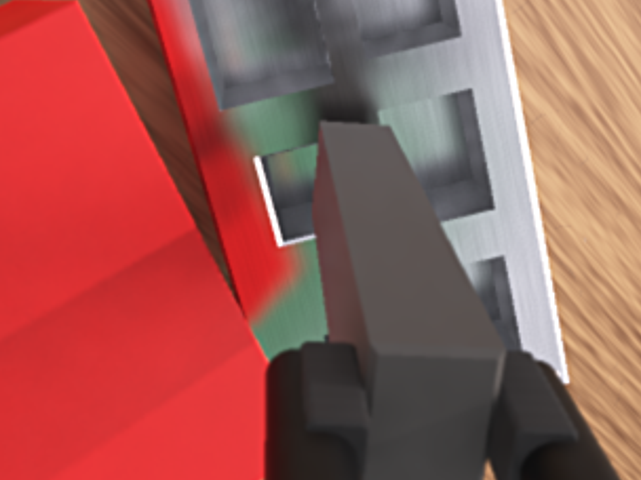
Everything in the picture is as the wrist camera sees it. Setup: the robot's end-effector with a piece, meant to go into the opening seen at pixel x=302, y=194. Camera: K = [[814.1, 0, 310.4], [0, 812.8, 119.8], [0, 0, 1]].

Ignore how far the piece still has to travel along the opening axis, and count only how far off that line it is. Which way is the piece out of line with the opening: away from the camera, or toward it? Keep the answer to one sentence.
It is out of line toward the camera.

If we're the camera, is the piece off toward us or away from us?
toward us

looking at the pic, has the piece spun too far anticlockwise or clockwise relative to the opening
clockwise

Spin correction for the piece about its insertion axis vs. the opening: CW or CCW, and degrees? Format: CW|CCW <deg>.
CCW 18

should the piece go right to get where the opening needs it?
no
